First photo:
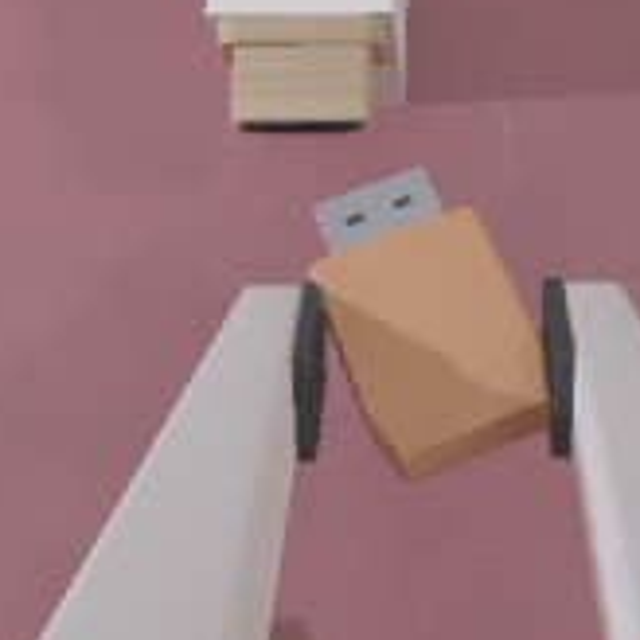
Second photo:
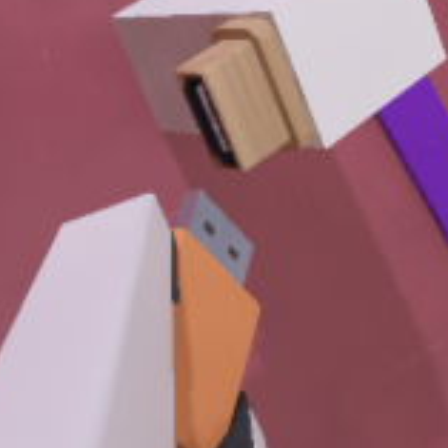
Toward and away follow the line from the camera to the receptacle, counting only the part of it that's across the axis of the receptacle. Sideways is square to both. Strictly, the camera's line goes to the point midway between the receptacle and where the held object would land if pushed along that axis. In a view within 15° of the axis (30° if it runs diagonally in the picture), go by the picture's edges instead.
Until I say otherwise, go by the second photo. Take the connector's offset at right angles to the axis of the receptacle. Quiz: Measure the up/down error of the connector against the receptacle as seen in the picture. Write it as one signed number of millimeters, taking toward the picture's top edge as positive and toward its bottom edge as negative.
-12.4 mm
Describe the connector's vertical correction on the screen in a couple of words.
Move it up
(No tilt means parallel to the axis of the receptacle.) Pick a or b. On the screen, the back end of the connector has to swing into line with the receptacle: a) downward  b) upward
b
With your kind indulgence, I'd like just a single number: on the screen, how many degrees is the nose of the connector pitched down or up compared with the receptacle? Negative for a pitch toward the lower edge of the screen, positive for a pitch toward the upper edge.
+30°
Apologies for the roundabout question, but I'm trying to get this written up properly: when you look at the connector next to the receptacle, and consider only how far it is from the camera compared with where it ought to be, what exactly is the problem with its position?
It's too close to the camera
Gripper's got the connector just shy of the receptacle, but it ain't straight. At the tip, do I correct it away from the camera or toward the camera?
Toward
